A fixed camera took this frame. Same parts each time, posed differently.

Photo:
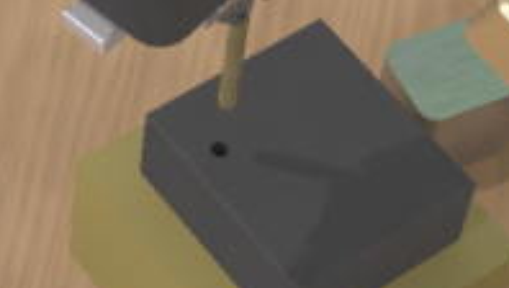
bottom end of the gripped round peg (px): [227, 101]
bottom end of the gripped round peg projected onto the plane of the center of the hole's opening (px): [219, 149]
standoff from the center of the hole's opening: 23 mm

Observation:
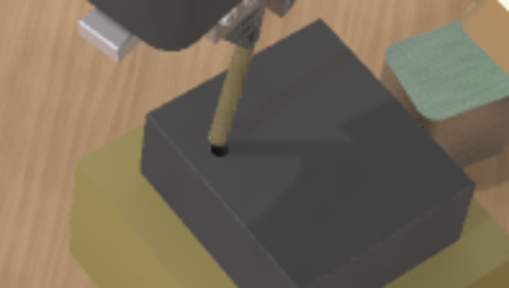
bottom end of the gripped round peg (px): [217, 138]
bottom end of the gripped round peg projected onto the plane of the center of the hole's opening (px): [216, 146]
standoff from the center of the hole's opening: 4 mm

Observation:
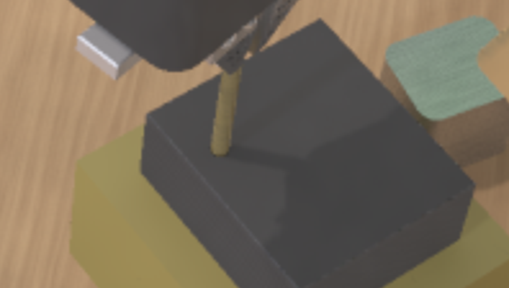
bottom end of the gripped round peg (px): [219, 148]
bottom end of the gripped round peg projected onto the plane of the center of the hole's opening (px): [219, 149]
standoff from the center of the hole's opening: 1 mm

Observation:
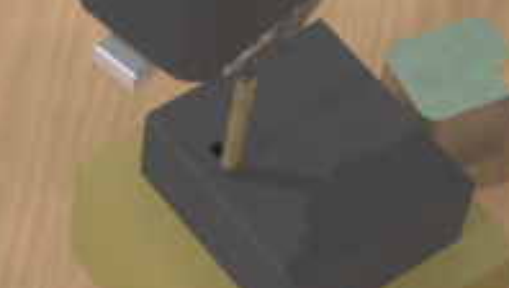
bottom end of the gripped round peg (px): [230, 162]
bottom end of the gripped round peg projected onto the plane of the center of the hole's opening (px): [229, 171]
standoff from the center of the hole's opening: 4 mm

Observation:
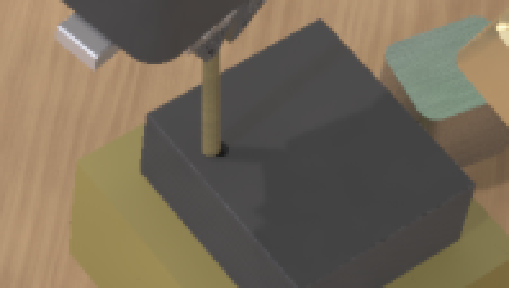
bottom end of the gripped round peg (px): [210, 148]
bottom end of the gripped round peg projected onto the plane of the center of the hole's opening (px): [209, 151]
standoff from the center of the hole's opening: 1 mm

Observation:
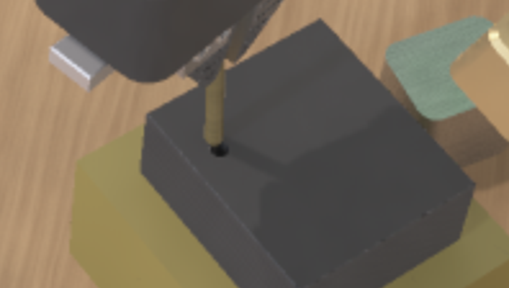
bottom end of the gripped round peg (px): [213, 137]
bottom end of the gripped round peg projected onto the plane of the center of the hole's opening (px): [213, 139]
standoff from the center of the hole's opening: 1 mm

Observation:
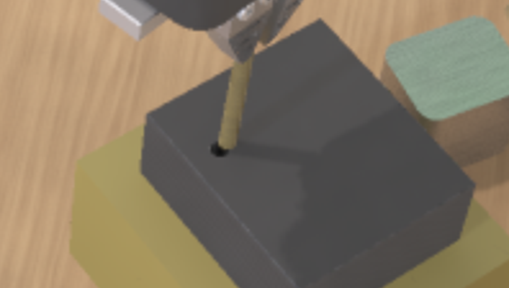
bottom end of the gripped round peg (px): [227, 142]
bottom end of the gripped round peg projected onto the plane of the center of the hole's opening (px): [226, 146]
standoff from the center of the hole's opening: 2 mm

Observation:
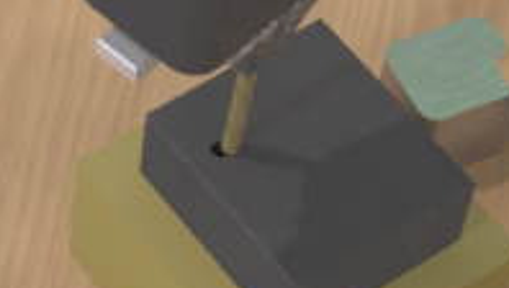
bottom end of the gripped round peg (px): [230, 147]
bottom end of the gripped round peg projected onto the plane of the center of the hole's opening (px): [230, 147]
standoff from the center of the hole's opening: 0 mm
